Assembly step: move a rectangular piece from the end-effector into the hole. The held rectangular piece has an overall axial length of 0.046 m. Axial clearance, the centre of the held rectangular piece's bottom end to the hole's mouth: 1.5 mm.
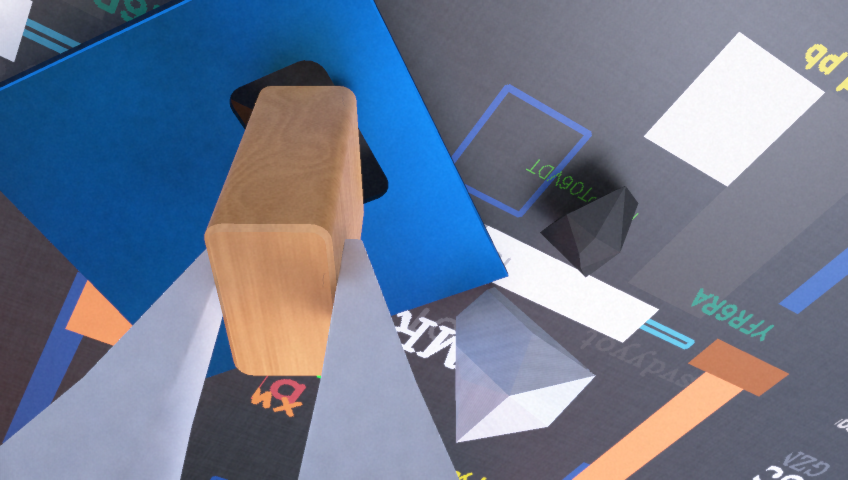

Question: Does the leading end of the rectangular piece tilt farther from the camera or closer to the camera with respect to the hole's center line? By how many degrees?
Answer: 1 degree closer
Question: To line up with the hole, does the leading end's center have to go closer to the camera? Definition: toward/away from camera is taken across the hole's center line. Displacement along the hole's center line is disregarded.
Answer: yes
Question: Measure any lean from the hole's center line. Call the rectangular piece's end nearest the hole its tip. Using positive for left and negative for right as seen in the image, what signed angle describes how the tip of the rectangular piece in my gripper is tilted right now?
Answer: -2°
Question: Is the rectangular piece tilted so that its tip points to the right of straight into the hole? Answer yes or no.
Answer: yes
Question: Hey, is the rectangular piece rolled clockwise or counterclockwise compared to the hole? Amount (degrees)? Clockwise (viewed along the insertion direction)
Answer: 23 degrees clockwise
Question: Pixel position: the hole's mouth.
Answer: [312, 146]
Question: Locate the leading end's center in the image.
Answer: [314, 156]
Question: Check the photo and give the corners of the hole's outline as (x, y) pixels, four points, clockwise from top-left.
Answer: [221, 95], [316, 53], [395, 192], [309, 224]
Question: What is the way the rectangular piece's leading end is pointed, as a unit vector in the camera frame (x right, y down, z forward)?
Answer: [0.01, -0.62, 0.78]
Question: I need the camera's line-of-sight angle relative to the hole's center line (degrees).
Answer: 32
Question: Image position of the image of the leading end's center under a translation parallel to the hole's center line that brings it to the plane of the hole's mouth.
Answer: [315, 153]
